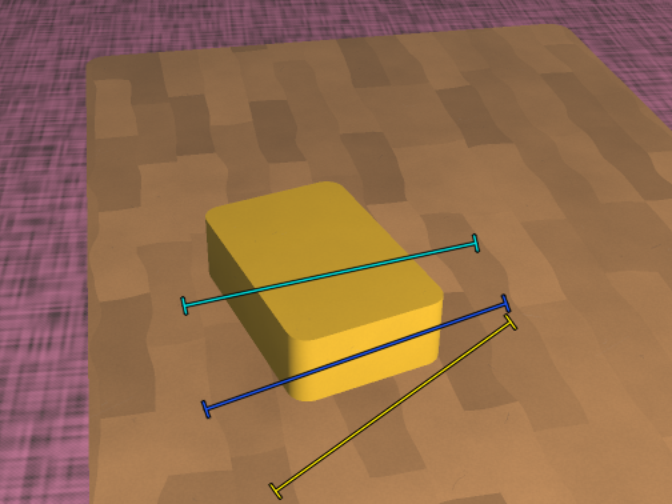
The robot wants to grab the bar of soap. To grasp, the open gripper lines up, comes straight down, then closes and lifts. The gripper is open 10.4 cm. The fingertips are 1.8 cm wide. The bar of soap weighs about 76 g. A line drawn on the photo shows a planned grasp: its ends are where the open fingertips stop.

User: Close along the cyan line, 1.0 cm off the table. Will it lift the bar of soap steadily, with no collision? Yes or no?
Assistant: Yes
